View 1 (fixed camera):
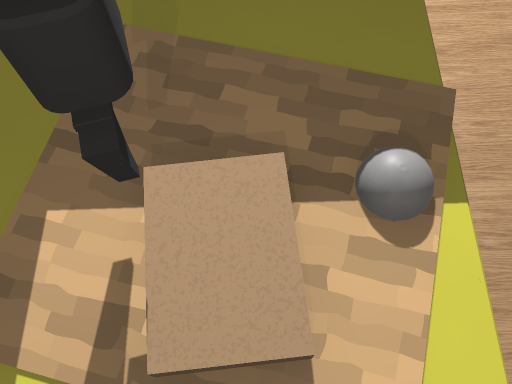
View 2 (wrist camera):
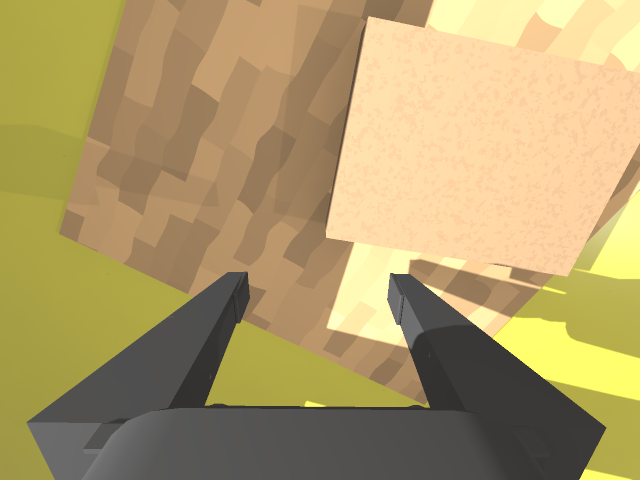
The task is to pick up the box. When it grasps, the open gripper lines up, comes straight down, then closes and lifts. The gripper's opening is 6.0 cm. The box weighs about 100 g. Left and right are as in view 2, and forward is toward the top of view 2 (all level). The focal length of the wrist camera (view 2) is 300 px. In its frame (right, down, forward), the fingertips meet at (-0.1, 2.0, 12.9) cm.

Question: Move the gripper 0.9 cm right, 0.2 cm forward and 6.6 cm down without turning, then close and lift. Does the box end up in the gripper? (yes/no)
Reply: no

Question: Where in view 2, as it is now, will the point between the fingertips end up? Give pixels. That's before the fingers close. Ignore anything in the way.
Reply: (333, 229)

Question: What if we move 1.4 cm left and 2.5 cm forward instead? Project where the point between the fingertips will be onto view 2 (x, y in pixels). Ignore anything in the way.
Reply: (284, 231)

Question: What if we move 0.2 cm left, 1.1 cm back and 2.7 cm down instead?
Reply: (314, 278)

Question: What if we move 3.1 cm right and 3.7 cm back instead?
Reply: (383, 352)

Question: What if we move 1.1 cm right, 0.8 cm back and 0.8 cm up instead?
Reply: (344, 312)

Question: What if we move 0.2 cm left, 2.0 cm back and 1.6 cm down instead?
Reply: (315, 303)
